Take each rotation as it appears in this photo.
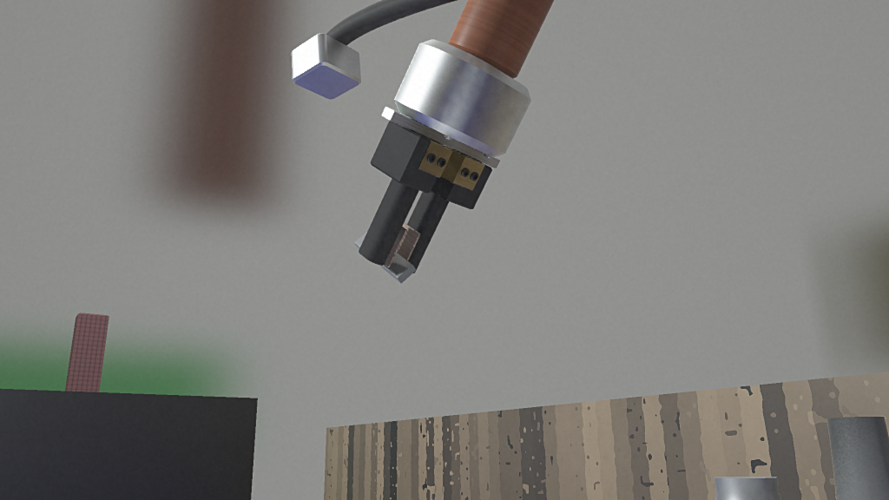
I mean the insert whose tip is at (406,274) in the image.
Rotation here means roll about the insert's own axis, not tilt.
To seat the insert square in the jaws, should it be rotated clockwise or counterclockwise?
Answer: counterclockwise
